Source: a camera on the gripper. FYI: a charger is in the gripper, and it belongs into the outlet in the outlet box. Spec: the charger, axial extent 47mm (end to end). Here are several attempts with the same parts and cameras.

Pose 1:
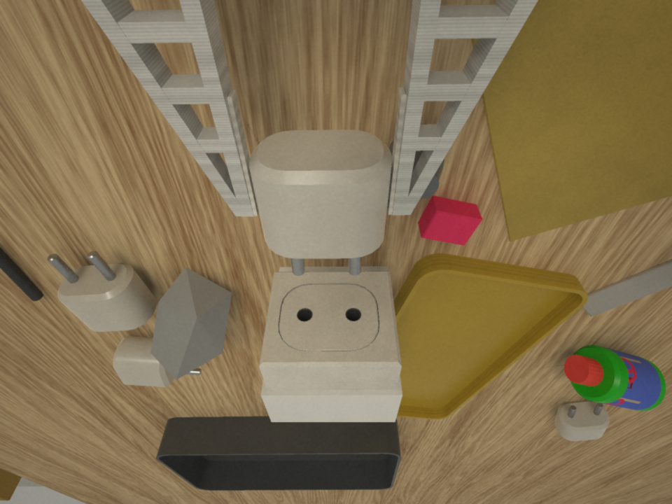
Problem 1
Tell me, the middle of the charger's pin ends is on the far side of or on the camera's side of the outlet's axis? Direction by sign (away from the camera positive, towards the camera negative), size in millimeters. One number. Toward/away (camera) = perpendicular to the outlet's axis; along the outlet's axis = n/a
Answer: 0
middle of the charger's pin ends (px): [326, 271]
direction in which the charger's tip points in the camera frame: [0.01, 0.70, 0.72]

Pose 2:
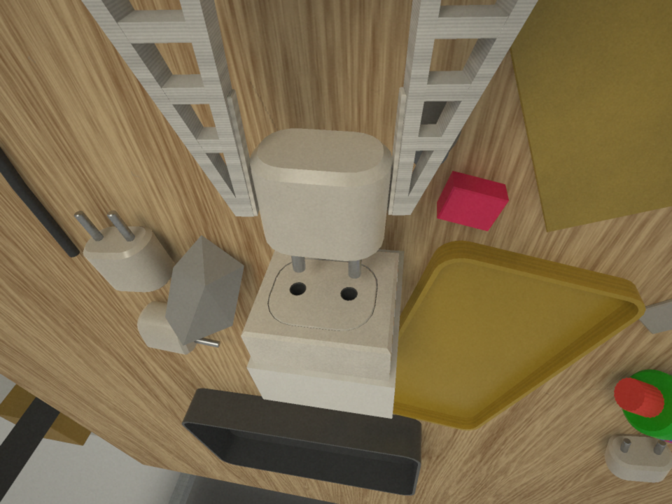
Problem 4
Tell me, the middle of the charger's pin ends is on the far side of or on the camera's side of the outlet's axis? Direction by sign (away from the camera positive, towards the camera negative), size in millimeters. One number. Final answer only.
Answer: -1
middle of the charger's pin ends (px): [326, 271]
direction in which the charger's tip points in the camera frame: [0.01, 0.70, 0.72]

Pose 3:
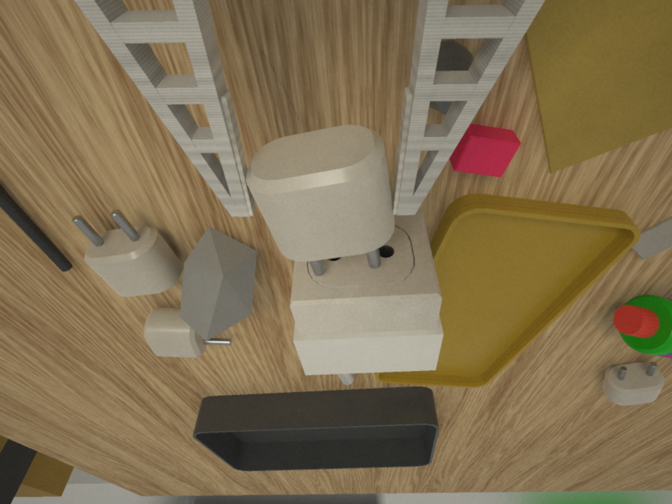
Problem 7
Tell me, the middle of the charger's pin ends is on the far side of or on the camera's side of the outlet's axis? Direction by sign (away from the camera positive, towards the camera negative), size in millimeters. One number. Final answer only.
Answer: -10
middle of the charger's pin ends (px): [347, 268]
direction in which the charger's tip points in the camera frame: [0.21, 0.66, 0.72]

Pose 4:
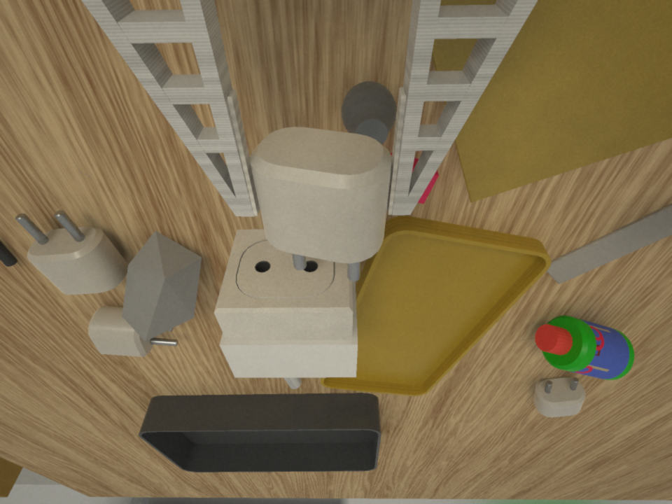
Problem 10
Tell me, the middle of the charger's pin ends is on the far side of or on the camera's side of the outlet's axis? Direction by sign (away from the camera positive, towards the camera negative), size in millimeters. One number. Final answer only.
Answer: -18
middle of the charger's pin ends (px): [326, 271]
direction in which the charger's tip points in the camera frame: [0.01, 0.70, 0.72]

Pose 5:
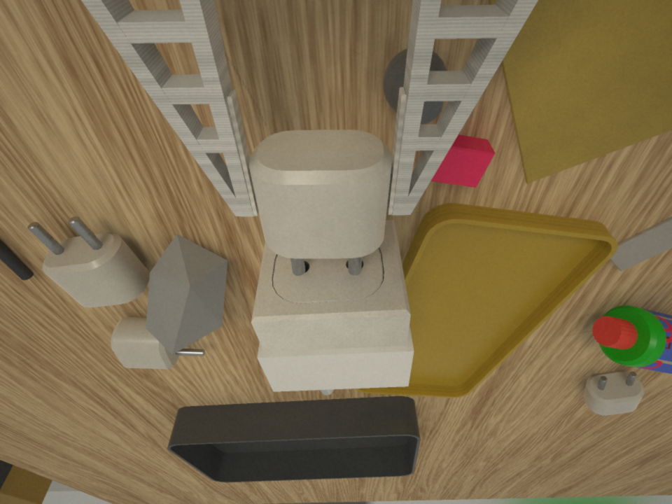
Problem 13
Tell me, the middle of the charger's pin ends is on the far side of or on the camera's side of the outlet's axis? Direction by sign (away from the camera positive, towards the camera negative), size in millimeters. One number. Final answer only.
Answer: -4
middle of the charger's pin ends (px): [326, 271]
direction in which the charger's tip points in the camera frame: [0.01, 0.70, 0.72]

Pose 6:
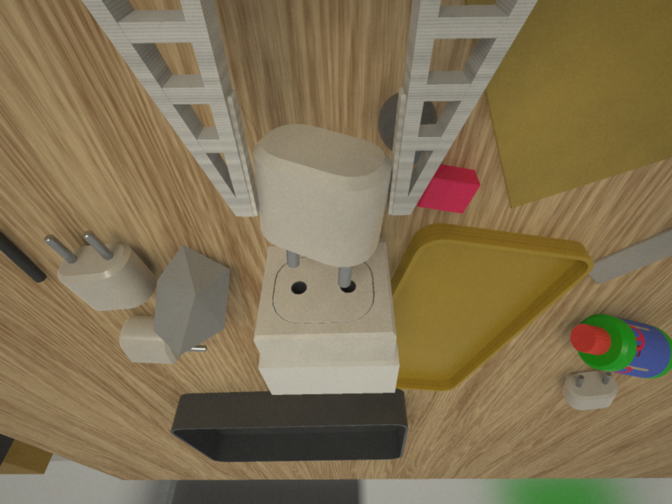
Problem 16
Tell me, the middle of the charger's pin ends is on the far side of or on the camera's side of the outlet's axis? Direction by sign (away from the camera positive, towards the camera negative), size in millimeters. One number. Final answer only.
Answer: -6
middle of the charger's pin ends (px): [318, 273]
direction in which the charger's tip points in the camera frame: [-0.06, 0.72, 0.69]

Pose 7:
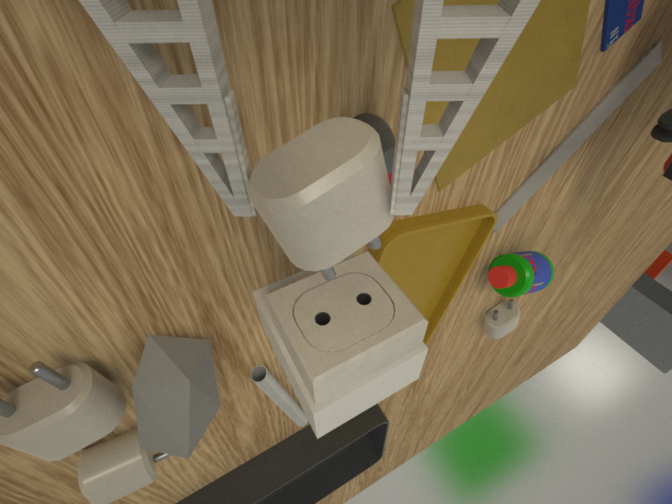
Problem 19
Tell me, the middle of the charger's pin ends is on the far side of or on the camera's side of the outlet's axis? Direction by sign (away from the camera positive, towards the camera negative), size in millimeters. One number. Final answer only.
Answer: 0
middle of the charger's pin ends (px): [353, 260]
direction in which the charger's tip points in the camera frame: [0.26, 0.58, 0.77]

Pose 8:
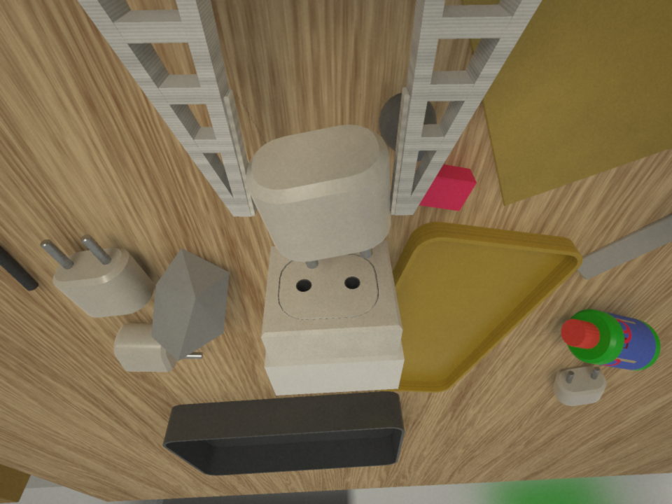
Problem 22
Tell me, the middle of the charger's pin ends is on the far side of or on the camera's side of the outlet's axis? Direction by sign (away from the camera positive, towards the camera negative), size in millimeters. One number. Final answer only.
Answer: -4
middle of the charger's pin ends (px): [339, 259]
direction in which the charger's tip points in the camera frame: [0.13, 0.56, 0.82]
